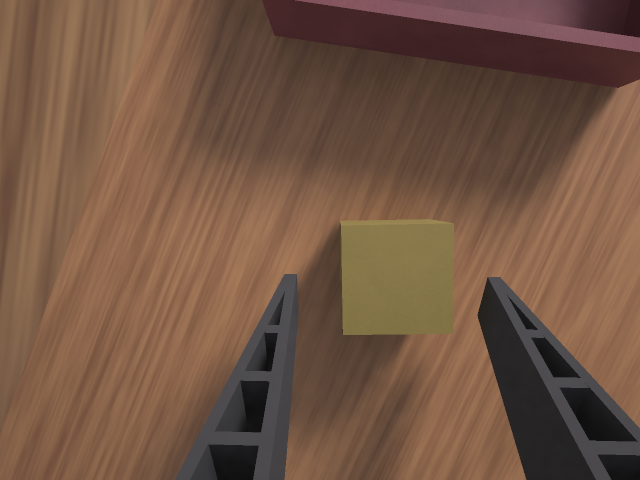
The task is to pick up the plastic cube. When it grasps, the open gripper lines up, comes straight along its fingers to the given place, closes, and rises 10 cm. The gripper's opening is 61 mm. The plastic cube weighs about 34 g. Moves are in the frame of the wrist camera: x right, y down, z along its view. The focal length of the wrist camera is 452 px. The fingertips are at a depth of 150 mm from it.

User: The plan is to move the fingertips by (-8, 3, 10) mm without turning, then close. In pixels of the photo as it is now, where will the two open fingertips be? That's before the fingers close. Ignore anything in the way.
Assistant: (277, 299) and (450, 302)

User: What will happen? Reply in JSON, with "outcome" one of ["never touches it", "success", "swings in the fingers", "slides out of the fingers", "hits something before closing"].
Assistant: {"outcome": "success"}
